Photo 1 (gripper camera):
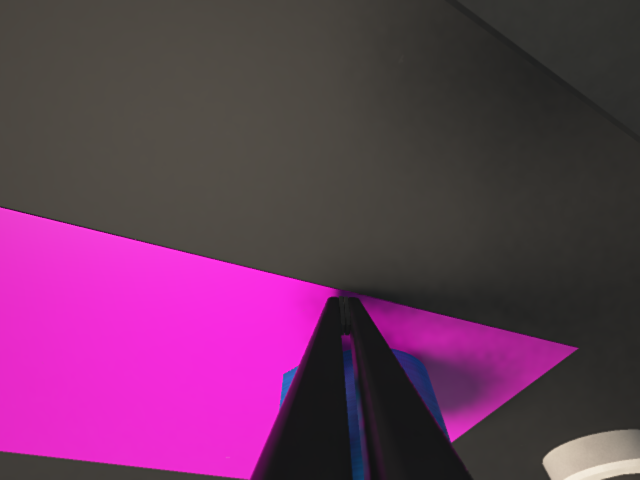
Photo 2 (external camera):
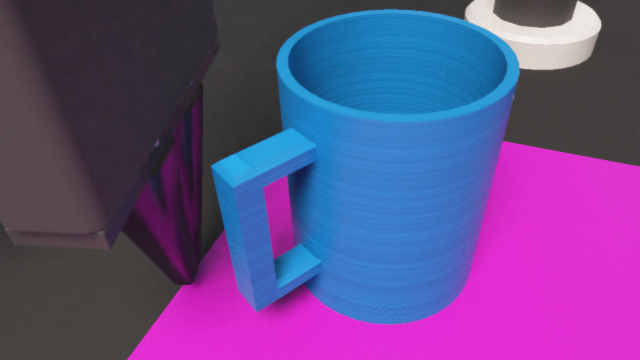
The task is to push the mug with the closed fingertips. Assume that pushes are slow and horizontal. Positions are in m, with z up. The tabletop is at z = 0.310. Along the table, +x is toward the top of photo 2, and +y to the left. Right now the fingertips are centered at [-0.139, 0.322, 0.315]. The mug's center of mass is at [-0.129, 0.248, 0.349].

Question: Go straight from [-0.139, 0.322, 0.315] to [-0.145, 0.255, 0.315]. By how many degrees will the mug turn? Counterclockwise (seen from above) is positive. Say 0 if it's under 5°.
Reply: 14
